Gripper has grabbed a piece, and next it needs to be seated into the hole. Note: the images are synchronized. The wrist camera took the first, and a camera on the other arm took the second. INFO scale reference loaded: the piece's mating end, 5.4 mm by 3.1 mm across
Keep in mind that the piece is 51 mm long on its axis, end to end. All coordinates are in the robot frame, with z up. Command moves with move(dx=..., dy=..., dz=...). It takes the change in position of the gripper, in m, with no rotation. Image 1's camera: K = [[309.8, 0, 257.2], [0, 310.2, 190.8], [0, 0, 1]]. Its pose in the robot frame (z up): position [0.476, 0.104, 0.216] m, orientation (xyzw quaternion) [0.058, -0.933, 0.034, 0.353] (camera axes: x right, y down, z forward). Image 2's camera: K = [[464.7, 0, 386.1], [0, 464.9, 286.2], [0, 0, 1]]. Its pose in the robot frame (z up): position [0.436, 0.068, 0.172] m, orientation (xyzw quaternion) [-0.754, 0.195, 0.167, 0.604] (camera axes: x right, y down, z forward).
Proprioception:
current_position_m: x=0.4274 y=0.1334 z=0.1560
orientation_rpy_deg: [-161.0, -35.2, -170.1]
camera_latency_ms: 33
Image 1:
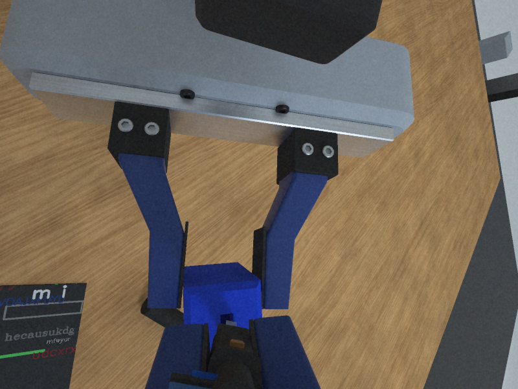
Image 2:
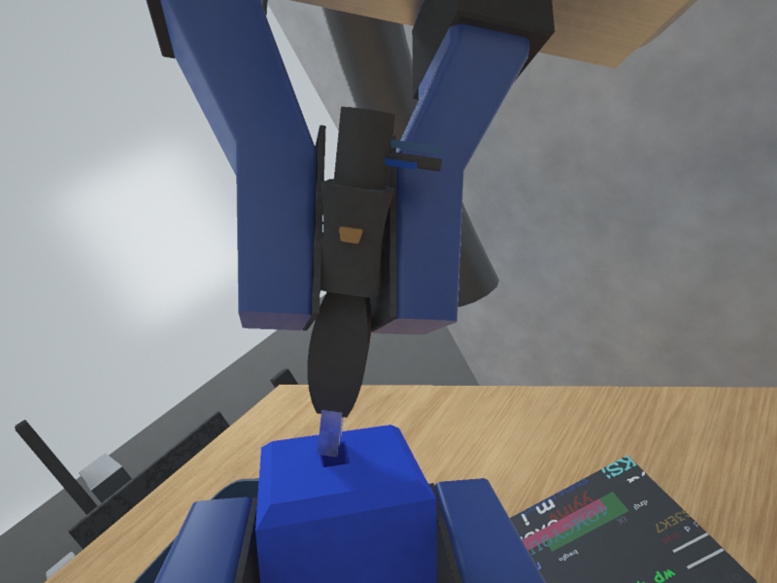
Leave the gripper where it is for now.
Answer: move(dx=0.0000, dy=0.0000, dz=0.0000)

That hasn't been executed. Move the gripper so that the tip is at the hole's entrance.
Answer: move(dx=0.0004, dy=-0.0015, dz=-0.0009)
